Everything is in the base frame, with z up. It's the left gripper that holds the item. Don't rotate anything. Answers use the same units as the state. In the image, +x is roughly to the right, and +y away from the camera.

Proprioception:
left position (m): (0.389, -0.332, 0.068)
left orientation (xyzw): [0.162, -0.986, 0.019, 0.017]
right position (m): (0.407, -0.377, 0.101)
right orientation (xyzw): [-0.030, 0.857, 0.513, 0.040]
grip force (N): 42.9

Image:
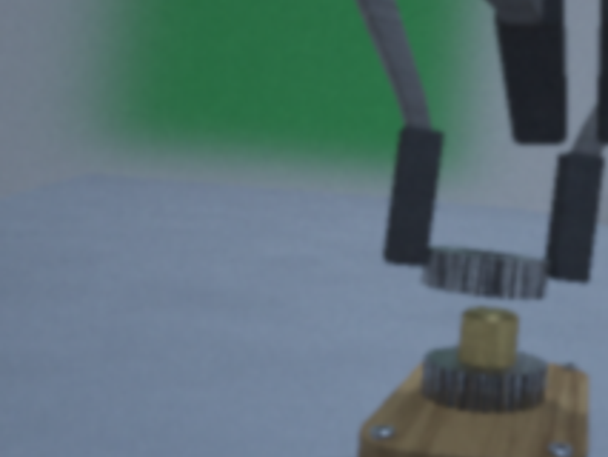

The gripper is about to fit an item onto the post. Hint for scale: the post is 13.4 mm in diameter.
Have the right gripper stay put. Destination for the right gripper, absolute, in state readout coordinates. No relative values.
(0.407, -0.377, 0.101)
